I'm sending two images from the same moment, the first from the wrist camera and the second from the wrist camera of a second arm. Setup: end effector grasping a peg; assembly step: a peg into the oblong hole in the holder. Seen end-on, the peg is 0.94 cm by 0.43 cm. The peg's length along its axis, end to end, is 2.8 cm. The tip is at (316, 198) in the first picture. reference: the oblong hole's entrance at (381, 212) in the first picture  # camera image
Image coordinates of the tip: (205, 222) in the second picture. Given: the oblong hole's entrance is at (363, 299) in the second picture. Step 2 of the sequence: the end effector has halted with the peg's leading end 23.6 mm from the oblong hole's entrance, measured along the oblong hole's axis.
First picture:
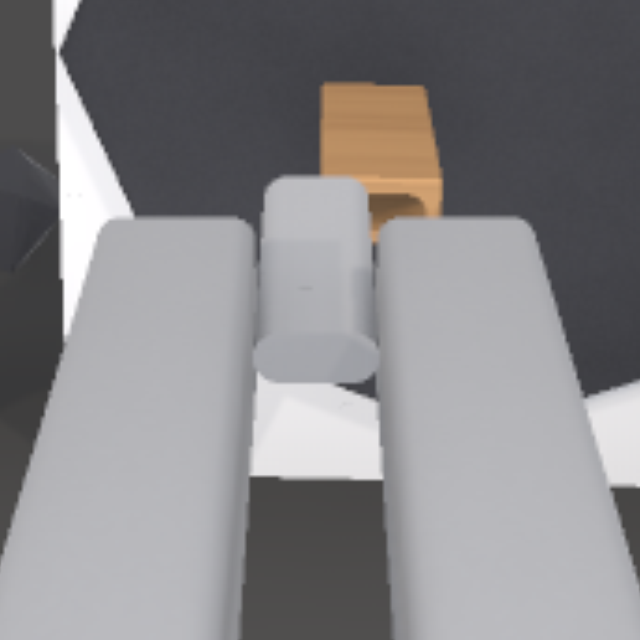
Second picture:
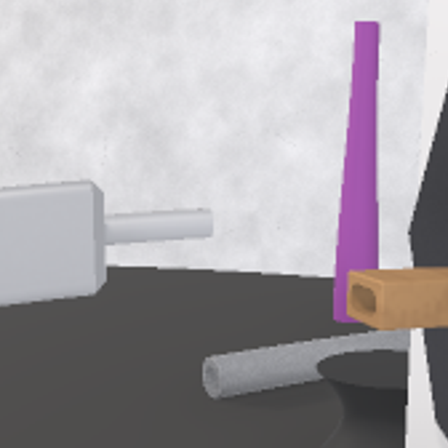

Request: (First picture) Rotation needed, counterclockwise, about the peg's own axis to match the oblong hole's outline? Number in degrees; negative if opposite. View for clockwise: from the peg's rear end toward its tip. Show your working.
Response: Across its tip, its midline runs from (265, 198) to (367, 198)
Matched to the oblong hole, that would run from (265, 196) to (367, 199)
So it's rolled about 2° counterclockwise
Answer: -2

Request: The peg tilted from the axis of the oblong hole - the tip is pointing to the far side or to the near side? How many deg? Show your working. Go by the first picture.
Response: If it were straight, the peg would be seen about 25° from end-on
It's seen about 25° from end-on
Its rear end leans 25 - 25 = 0°
Answer: 0°

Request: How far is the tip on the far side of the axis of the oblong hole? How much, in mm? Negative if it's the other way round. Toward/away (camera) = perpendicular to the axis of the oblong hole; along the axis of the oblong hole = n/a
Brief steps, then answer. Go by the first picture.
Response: The first picture: tip at (316, 198), oblong hole at (381, 212)
The second picture: tip at (205, 222), oblong hole at (363, 299)
Let g be the gap along the axis, d the offset away from the first picture's camera, and s the offset to the right in the first picture
s ≈ -6.4 mm
In the first picture it looks -1.8 mm out along the axis: 0.44 g + 0.9 d + 0.04 s = -1.8
In the second picture it looks 23.4 mm out along the axis: 0.9 g + 0.05 d - 0.42 s = 23.4
Solving: g = 23.8 mm, d = -13.3 mm
Answer: -13.3
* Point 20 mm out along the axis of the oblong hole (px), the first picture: (390, 303)
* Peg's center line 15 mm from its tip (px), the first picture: (316, 277)
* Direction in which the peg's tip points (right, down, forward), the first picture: [0.00, -0.36, 0.93]
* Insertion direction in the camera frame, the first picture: [0.00, -0.36, 0.93]
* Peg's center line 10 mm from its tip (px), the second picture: (141, 226)
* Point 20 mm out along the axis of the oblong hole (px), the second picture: (242, 308)
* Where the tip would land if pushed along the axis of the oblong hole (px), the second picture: (346, 217)
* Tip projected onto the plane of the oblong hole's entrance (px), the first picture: (316, 102)

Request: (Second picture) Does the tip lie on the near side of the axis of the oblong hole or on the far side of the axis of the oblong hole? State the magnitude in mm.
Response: 5.6 mm to the far side
